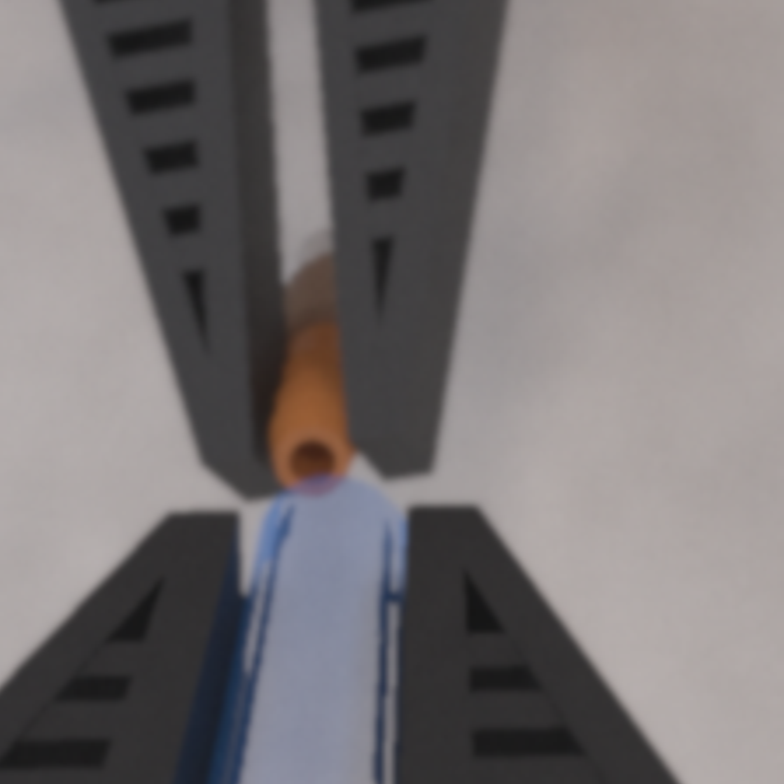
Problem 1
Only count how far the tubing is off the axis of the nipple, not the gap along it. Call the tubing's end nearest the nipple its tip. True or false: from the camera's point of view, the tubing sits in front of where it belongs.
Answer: True
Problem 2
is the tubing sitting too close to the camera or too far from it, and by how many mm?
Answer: too close to the camera, 4 mm
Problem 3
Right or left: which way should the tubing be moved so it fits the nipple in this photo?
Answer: left
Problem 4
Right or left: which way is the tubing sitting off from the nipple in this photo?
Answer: right
